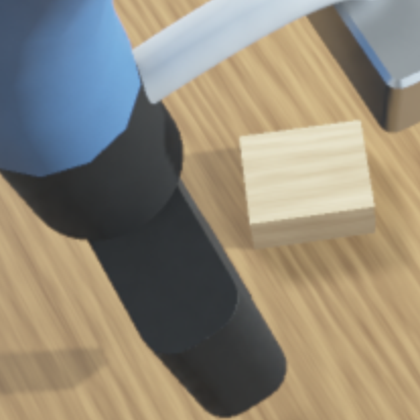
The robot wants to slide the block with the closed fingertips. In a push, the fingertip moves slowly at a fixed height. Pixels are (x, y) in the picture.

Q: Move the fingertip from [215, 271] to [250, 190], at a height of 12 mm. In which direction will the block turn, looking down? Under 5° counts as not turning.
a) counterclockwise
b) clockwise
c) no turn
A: b
